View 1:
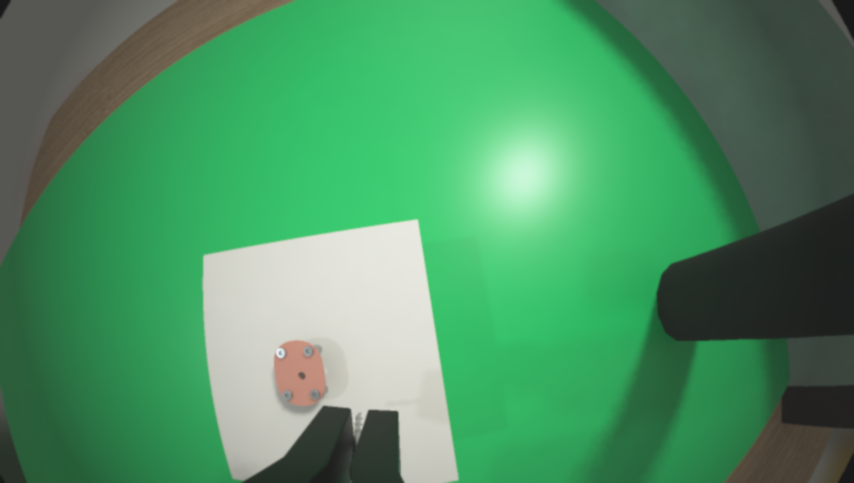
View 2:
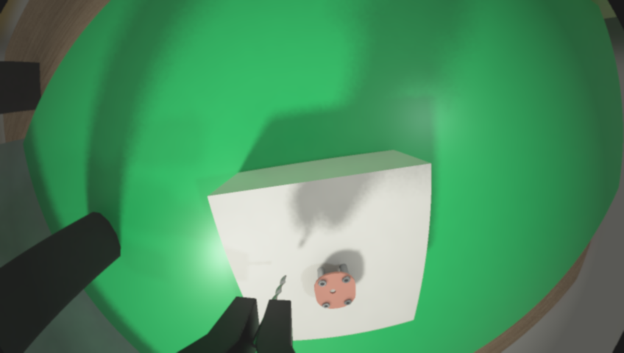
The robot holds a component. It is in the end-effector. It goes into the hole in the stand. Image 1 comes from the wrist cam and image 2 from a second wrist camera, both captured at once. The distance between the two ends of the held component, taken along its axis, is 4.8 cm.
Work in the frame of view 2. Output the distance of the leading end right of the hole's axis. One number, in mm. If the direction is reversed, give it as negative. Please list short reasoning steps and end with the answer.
Leading end at [285, 276], hole at [332, 291]
Gap along the axis ≈ 3.1 mm
Pushed straight in, it lands at [285, 273]
Its miss has a component of 47.2 px left
Scale that way ≈ 1.71 px/mm
Offset = 47.2 / 1.71 = 27.6 mm
So: -27.6
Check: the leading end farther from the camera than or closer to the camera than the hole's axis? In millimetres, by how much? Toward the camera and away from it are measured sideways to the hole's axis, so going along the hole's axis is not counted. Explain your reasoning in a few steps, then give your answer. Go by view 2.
View 2: leading end at [285, 276], hole at [332, 291]
View 1: leading end at [359, 415], hole at [301, 375]
Let g be the gap along the axis, d the offset away from view 2's camera, and s the offset to the right in view 2
s ≈ -27.6 mm
In view 2 it looks -11.5 mm out along the axis: 0.7 g + 0.7 d + 0.1 s = -11.5
In view 1 it looks 25.6 mm across the axis (down is positive): -0.91 d - 0.42 s = 25.6
Solving: g = 2.9 mm, d = -15.4 mm
So: closer, 15.4 mm
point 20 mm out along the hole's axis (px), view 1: [282, 383]
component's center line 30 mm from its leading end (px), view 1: [358, 440]
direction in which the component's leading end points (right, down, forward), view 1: [-0.18, 0.25, 0.95]
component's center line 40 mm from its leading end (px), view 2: [260, 331]
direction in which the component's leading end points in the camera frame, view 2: [0.18, -0.25, 0.95]
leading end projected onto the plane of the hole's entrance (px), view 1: [360, 413]
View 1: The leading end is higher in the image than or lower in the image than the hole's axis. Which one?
lower
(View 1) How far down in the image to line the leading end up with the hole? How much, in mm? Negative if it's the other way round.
-15.1
